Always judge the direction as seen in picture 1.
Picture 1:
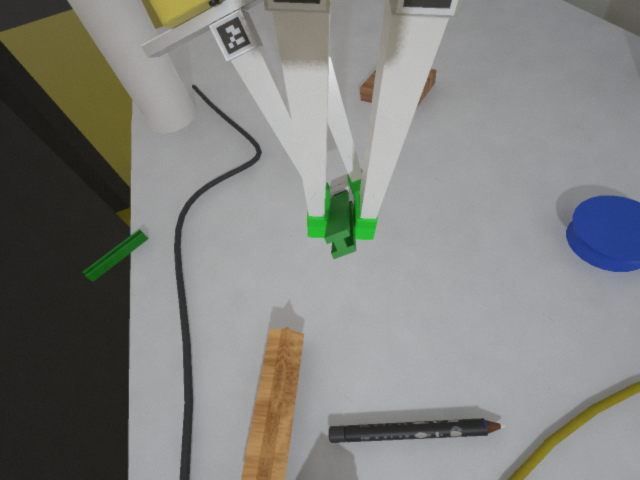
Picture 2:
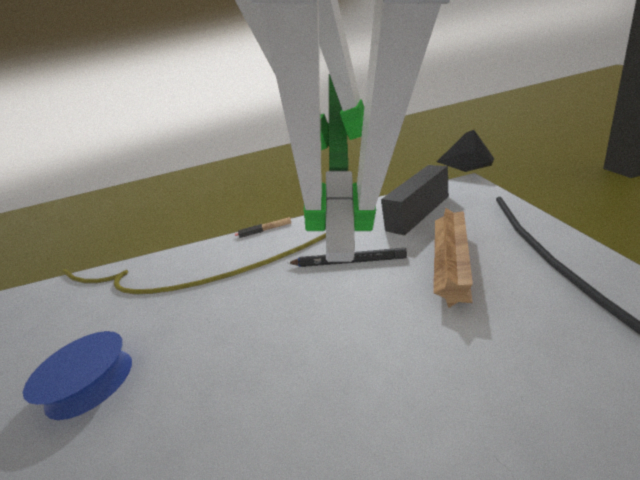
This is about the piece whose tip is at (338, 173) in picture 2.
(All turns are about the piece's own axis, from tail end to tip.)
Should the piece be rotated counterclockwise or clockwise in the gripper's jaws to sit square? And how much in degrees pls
25 degrees clockwise
